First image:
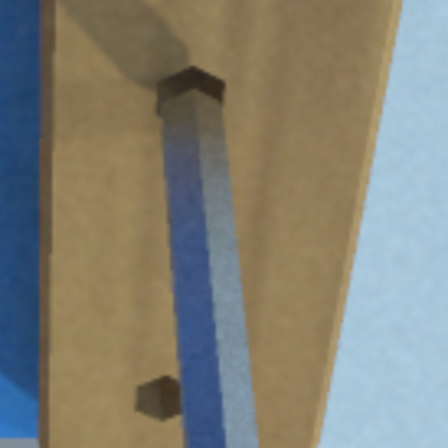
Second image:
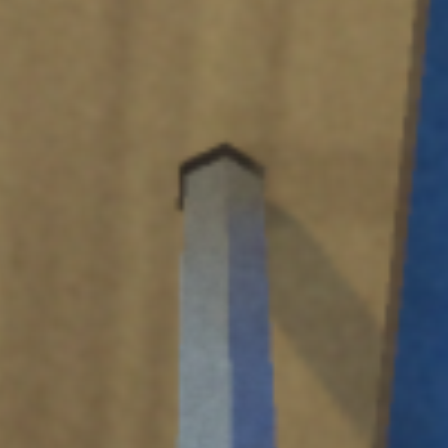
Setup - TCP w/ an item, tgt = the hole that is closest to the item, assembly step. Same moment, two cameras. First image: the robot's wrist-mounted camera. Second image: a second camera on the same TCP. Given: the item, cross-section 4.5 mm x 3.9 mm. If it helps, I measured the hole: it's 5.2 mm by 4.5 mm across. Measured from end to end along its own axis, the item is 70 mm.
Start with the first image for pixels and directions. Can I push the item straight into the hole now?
Yes. It's lined up and straight, so slide it straight in.
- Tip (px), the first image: [191, 114]
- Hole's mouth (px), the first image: [190, 98]
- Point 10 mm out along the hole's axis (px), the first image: [198, 197]
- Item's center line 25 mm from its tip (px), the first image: [215, 386]
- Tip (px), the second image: [222, 196]
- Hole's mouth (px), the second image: [222, 188]
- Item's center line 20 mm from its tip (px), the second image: [225, 377]
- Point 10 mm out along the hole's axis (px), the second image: [223, 270]
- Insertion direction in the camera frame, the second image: [-0.01, -0.23, 0.97]
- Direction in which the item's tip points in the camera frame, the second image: [-0.01, -0.23, 0.97]
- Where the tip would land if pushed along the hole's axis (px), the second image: [222, 184]
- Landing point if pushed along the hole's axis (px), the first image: [189, 101]
